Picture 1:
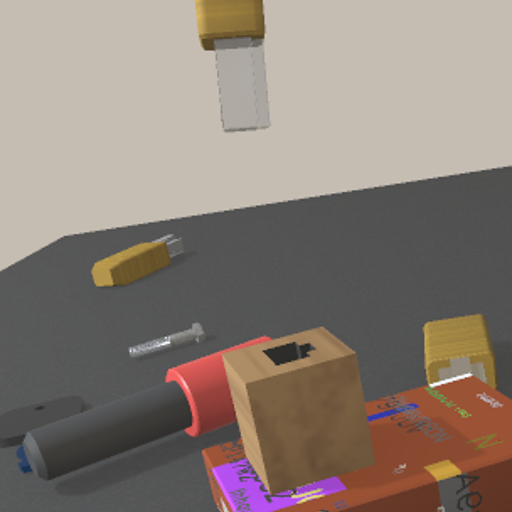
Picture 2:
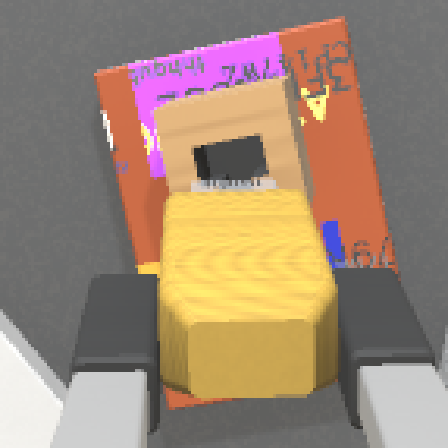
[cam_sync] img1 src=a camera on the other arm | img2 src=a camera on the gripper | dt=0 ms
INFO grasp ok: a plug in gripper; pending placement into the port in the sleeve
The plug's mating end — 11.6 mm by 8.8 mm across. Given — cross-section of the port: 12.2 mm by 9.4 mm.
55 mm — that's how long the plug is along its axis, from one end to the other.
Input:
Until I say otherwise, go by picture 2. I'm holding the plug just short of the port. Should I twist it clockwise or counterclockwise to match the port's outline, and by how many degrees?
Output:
Counterclockwise, 11.1 degrees.

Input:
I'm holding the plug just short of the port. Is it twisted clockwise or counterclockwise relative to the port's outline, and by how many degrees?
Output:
Clockwise, 11.1 degrees.

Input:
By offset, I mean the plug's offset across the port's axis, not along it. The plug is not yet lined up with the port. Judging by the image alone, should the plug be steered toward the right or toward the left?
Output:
Toward the left

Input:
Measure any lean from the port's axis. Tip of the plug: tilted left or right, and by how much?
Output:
Left by 7.7°

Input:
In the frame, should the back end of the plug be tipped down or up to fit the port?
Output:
up
